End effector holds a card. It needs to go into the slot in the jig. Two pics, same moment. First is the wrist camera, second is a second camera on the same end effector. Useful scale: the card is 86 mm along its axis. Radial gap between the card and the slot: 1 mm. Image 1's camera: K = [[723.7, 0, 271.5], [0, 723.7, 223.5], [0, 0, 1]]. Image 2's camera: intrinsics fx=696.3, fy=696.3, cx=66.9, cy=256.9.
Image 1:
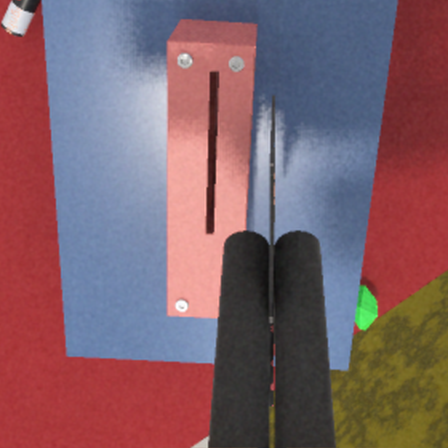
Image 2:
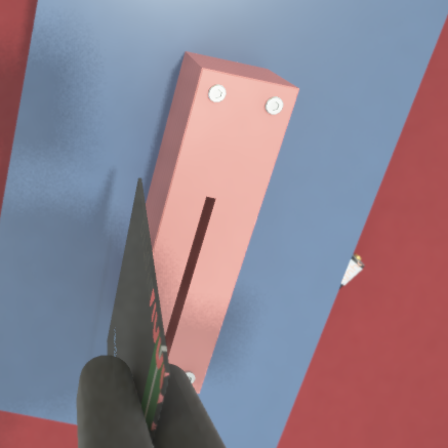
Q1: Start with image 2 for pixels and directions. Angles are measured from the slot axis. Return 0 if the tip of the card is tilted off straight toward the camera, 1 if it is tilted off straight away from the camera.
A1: 0
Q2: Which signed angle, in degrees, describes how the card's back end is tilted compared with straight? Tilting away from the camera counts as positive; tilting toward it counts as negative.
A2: +5.0°
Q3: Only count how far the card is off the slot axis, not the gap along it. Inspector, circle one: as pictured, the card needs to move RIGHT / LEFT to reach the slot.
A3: Right
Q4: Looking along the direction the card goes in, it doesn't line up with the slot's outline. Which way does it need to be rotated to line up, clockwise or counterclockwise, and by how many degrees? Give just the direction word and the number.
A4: clockwise 3.7
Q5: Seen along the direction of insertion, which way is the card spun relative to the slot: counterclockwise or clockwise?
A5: It's spun counterclockwise.
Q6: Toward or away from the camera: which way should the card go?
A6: Away from the camera
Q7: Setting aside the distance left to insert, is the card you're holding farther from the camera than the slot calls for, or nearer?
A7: Nearer
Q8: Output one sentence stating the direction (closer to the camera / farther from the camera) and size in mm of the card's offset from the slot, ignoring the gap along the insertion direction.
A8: The card is 12.3 mm closer to the camera.
